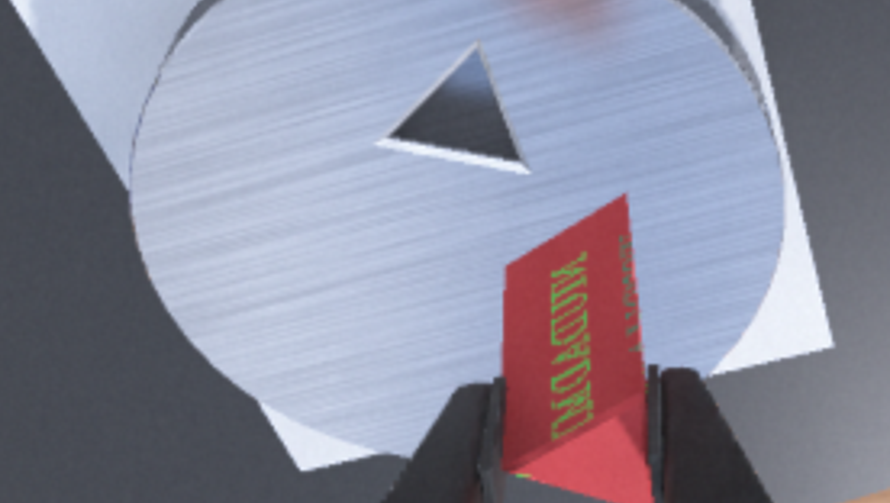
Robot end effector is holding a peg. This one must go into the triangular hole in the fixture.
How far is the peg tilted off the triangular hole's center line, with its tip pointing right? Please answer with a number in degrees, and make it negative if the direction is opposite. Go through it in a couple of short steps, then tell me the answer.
Tip at (590, 254)
30 mm back along its center line: (598, 422)
If it were straight, that would be at (598, 422)
The difference has a component of 0.0 px right
At about 9.28 px/mm, that's 0.0 / 9.28 = 0.0 mm
Its back end leans asin(0.0 / 30) = 0° that way
Answer: 0
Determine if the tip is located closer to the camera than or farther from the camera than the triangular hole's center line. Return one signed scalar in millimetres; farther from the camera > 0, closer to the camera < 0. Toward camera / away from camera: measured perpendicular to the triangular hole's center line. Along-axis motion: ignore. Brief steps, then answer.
Tip at (590, 254), triangular hole at (461, 120)
Gap along the axis ≈ 33.2 mm
Pushed straight in, it lands at (583, 114)
Its miss has a component of 9.2 px closer to the camera
Scale that way ≈ 6.01 px/mm
Offset = 9.2 / 6.01 = 1.5 mm
Answer: -1.5
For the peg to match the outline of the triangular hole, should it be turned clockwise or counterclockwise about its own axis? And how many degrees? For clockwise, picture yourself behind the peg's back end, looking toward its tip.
Counterclockwise, 10°
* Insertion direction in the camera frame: [-0.04, -0.63, 0.78]
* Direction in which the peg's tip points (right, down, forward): [-0.04, -0.63, 0.78]
